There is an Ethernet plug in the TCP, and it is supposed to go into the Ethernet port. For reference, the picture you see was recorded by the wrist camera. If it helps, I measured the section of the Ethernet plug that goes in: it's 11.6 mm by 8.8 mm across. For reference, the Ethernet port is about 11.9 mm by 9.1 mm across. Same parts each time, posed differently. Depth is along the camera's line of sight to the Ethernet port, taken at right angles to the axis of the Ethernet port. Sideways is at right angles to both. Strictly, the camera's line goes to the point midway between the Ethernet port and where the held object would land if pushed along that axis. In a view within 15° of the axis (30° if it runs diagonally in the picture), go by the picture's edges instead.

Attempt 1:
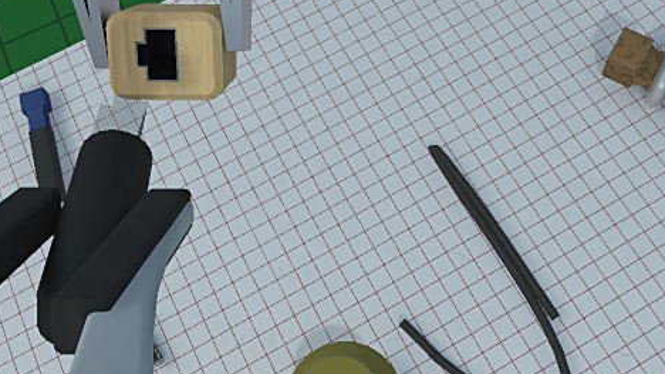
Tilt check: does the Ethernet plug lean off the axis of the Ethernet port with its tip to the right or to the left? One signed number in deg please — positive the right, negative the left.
-8.7
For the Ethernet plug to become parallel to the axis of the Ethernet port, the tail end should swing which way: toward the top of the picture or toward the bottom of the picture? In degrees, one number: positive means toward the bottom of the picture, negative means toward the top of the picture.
-18.6
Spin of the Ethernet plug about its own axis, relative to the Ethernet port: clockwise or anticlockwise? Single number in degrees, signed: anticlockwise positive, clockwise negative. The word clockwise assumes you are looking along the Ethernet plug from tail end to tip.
-22.1
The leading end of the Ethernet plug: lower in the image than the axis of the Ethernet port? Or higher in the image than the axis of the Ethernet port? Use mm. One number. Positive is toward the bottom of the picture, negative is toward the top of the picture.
9.0
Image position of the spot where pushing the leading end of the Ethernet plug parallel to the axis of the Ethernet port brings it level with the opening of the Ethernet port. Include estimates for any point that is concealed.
(161, 91)
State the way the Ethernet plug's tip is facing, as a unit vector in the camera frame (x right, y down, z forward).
[-0.14, -0.53, 0.84]
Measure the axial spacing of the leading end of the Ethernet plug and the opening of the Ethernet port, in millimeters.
27.1 mm

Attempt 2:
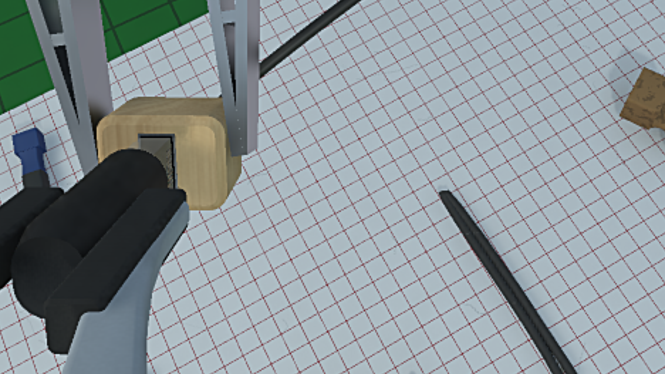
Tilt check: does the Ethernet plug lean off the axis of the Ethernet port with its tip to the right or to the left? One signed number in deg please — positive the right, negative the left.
0.0
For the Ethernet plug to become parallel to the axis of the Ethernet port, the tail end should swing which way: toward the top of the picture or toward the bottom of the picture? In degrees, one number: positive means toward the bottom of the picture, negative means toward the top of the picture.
0.0
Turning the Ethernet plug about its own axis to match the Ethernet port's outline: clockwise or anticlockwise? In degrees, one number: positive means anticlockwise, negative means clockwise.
0.0
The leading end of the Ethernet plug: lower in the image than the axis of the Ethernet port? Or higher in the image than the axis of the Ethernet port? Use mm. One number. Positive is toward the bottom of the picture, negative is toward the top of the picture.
0.0
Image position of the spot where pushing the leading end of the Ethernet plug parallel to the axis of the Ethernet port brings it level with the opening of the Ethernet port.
(158, 162)
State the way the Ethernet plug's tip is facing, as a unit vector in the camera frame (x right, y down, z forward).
[0.01, -0.23, 0.97]
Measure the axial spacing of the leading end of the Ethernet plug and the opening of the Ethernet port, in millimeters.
0.9 mm

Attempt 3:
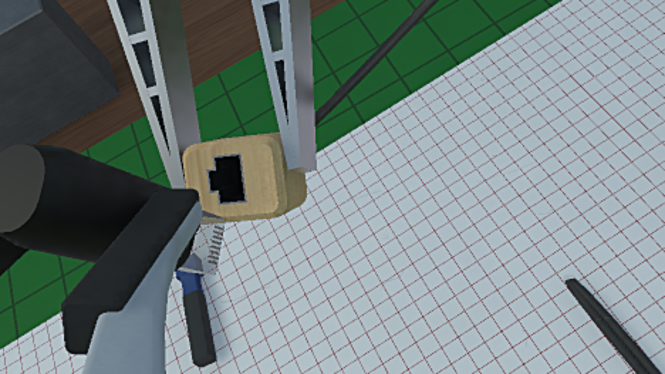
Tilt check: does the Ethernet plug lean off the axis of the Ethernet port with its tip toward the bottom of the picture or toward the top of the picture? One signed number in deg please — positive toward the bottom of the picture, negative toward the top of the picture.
21.8
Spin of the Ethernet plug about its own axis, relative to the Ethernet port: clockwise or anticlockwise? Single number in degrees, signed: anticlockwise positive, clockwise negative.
-8.7
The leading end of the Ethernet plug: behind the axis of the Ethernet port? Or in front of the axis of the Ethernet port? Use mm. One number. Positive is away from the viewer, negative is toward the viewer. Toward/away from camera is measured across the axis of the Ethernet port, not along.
-7.9
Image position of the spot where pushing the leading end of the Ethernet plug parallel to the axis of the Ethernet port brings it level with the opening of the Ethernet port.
(273, 212)
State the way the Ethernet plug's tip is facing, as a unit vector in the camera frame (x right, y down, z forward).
[0.33, 0.31, 0.89]
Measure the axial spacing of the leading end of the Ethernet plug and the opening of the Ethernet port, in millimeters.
40.1 mm
